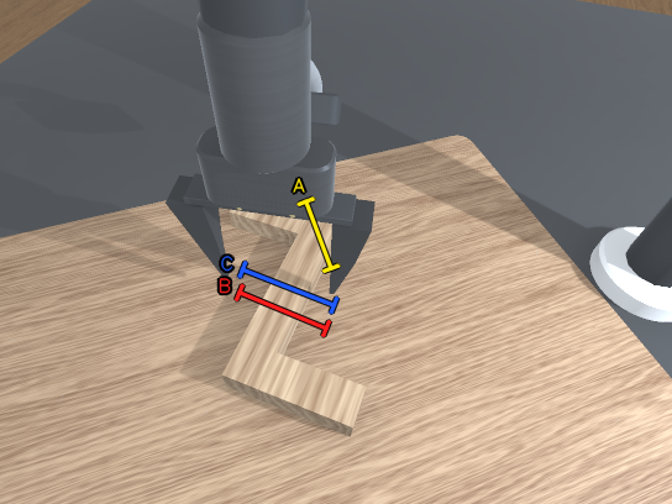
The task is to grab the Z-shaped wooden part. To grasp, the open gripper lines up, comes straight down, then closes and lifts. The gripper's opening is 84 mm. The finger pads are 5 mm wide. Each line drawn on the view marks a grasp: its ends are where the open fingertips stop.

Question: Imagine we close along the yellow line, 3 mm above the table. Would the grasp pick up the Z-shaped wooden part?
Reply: No.
